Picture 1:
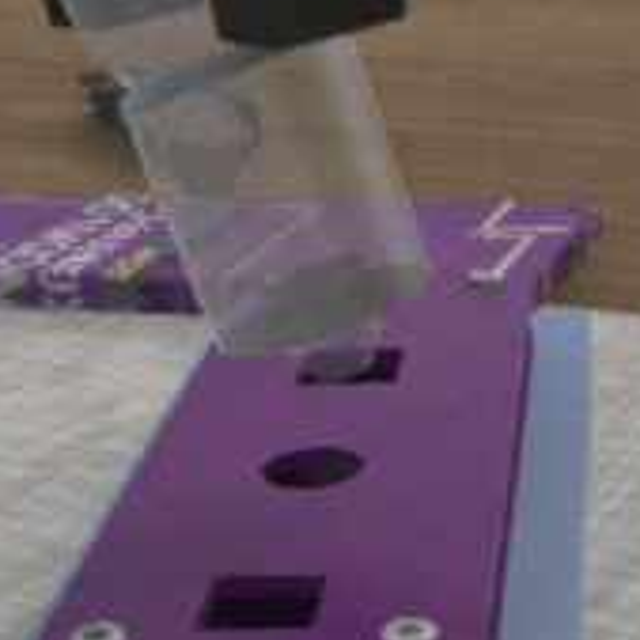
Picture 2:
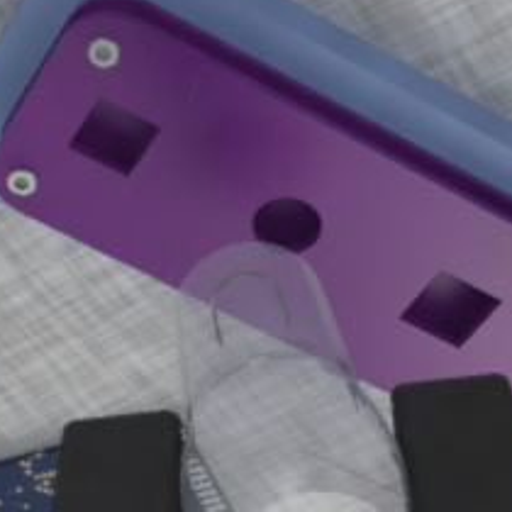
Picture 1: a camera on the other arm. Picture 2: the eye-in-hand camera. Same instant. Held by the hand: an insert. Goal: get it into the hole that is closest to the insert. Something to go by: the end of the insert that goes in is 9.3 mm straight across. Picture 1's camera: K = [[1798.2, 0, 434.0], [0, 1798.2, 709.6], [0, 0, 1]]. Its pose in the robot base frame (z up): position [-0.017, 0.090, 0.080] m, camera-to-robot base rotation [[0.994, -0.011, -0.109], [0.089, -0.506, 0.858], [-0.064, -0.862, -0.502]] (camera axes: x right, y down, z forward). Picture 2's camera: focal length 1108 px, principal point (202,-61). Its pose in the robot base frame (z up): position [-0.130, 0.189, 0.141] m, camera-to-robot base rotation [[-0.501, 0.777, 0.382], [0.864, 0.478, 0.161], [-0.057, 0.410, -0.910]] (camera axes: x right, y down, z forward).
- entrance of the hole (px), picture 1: (312,467)
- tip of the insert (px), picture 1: (346,370)
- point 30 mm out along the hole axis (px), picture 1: (277,136)
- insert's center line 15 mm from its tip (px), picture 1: (285,205)
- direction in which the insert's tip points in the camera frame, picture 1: [0.32, 0.84, 0.44]
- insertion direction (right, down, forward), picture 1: [0.06, 0.86, 0.50]
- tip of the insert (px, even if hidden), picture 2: (243,289)
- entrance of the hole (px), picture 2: (287,226)
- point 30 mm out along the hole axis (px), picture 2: (290,395)
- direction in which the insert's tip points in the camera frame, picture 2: [-0.09, -0.20, 0.98]
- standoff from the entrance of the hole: 11 mm
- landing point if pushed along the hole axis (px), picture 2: (245,236)
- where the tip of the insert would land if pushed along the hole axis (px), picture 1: (357,483)
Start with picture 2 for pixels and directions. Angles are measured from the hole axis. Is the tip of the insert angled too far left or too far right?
Too far left
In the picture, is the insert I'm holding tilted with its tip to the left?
Yes
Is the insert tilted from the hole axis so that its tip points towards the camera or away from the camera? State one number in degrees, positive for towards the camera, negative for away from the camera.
-13
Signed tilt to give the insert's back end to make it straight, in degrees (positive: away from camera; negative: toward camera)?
+13°
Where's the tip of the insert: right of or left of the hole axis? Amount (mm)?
left, 6 mm
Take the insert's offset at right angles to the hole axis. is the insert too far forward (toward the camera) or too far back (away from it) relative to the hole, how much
too far back, 2 mm
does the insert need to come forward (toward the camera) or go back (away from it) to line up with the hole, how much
forward, 2 mm
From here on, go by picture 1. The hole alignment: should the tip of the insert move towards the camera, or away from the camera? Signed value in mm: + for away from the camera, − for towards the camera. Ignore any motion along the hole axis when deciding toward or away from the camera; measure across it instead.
5
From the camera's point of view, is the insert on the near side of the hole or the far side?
The near side.
